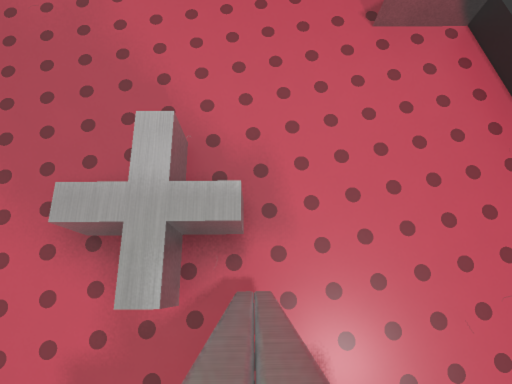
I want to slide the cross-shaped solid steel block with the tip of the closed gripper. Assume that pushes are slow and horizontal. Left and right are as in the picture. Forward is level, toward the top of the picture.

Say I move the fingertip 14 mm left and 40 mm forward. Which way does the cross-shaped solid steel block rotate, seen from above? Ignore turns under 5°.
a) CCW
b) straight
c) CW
a
